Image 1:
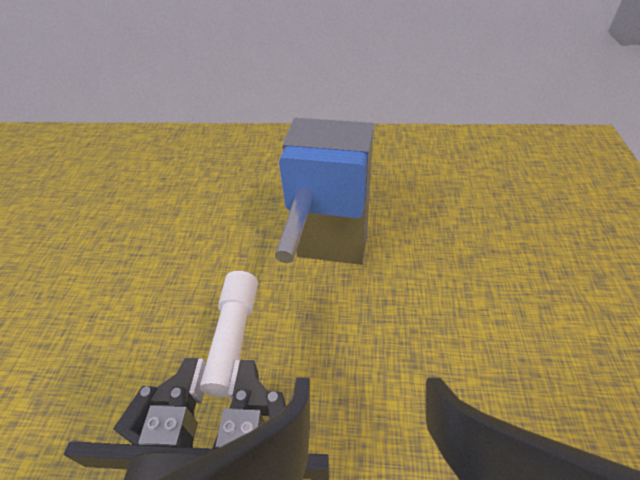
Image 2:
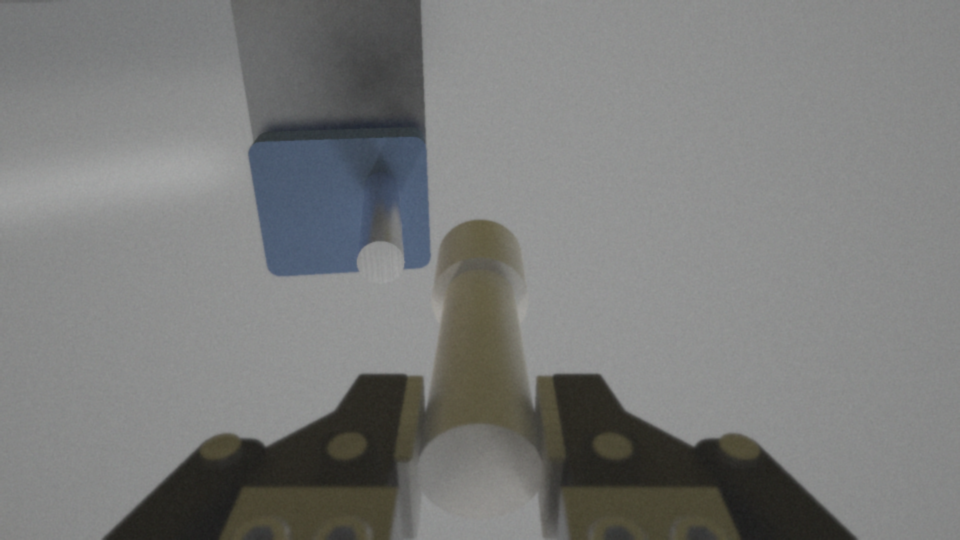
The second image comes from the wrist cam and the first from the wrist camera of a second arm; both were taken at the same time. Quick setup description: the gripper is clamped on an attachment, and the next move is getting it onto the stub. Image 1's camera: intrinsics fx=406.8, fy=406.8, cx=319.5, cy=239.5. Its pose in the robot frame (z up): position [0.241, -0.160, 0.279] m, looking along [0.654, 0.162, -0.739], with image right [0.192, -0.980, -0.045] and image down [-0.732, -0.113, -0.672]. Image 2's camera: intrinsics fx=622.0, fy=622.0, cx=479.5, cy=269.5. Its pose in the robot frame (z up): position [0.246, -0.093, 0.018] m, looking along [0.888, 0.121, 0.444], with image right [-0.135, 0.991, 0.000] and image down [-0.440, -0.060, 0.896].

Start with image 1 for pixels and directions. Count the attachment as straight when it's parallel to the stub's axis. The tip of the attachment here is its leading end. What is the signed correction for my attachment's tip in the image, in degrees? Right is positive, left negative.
7°

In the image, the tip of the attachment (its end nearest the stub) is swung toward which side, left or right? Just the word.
left

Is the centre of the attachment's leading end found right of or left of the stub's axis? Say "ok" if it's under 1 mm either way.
left

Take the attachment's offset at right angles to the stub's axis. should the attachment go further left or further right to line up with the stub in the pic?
further right

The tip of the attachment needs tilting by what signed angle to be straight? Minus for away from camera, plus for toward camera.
+3°

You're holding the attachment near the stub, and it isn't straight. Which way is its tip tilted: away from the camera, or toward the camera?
away

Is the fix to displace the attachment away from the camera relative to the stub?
No
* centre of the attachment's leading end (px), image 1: (241, 280)
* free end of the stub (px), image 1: (284, 257)
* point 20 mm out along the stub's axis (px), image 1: (275, 283)
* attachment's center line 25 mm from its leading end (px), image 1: (233, 315)
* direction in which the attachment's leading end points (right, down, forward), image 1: [0.06, -0.74, 0.67]
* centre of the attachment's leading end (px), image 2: (480, 258)
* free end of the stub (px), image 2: (380, 262)
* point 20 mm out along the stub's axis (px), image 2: (380, 300)
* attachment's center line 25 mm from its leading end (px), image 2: (480, 312)
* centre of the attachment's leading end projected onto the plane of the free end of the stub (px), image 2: (471, 231)
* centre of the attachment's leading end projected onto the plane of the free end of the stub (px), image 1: (249, 260)

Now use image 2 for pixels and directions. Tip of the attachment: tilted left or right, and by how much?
Right by 8°

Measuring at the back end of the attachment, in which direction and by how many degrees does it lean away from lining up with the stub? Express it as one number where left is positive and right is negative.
+8°
